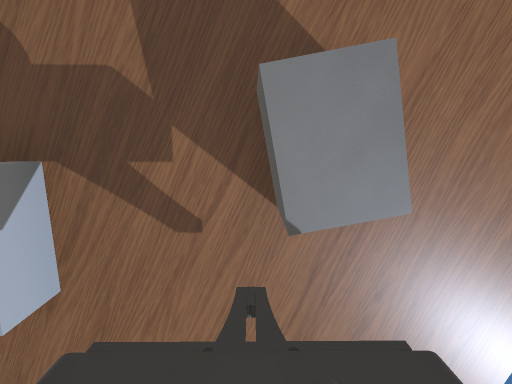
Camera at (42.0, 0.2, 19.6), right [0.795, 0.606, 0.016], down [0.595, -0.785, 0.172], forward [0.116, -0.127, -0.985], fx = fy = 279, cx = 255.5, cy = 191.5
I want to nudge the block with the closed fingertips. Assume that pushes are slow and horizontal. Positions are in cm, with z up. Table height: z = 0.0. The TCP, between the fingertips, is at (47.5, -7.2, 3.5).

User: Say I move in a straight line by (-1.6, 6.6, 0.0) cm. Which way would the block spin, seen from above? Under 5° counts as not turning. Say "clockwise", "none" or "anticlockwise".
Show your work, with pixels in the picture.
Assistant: The push goes from (251, 292) to (297, 195).
In the picture, it goes mostly up.
The center of mass is at (322, 142).
The push's line passes through the center of mass.
Pushing up, through the center of mass, slides it with almost no turn.
Answer: none

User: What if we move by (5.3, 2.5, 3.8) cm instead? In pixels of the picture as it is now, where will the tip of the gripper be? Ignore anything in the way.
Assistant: (363, 353)

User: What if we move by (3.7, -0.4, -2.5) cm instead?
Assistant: (288, 306)

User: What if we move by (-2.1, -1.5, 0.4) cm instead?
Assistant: (208, 295)
